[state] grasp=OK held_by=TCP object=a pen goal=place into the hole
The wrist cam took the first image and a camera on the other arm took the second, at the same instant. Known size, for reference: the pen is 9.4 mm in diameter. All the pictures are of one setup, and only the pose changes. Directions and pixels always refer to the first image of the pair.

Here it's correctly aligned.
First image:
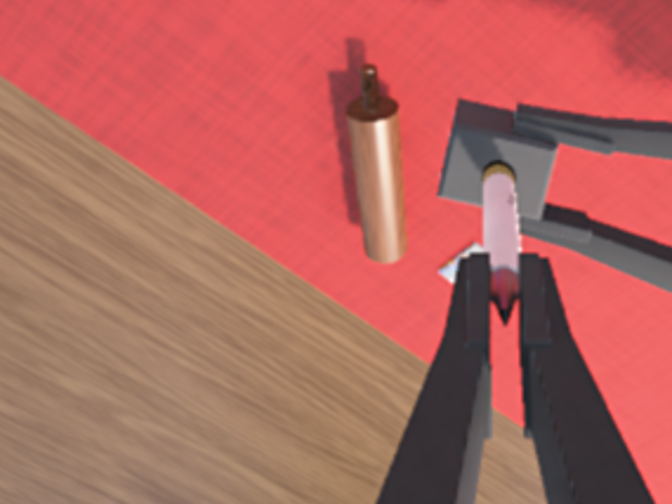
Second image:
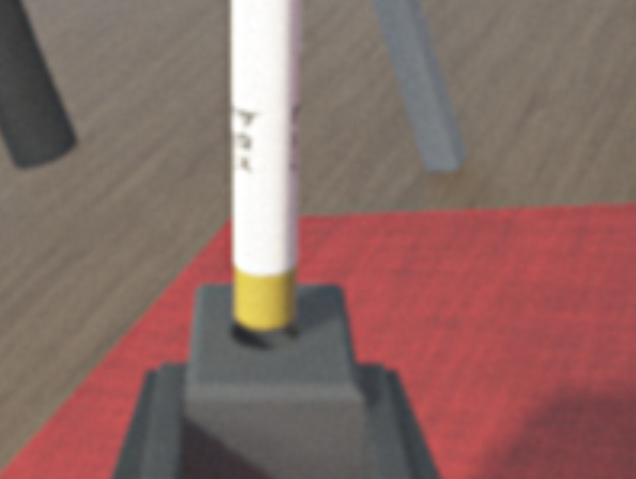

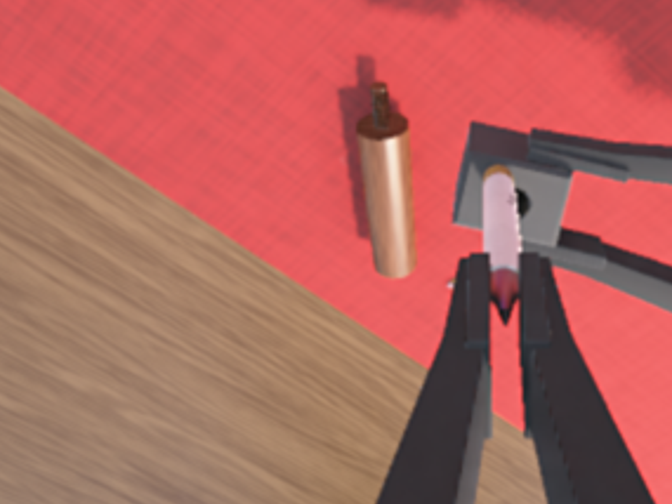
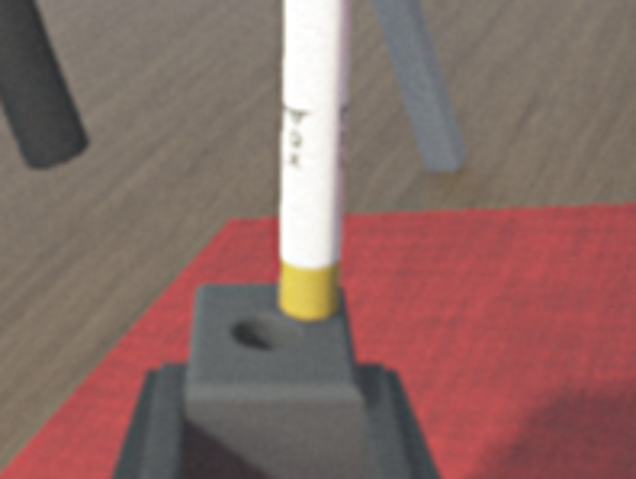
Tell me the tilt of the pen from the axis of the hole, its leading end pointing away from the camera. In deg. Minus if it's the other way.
1

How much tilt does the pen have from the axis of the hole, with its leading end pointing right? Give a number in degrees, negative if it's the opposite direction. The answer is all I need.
0
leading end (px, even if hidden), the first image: x=498, y=178
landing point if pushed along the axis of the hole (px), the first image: x=498, y=178
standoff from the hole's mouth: 0 mm
